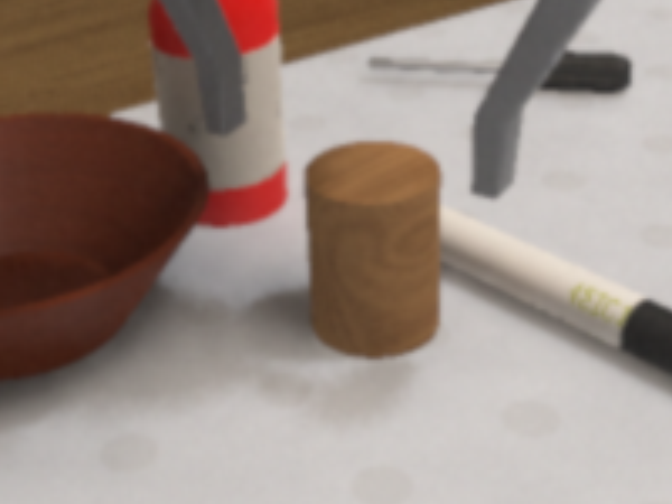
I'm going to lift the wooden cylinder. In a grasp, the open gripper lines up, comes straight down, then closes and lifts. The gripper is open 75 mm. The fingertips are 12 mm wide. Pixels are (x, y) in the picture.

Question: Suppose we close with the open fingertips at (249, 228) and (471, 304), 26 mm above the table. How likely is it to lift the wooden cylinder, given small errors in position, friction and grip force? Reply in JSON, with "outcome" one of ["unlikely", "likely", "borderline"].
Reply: {"outcome": "borderline"}
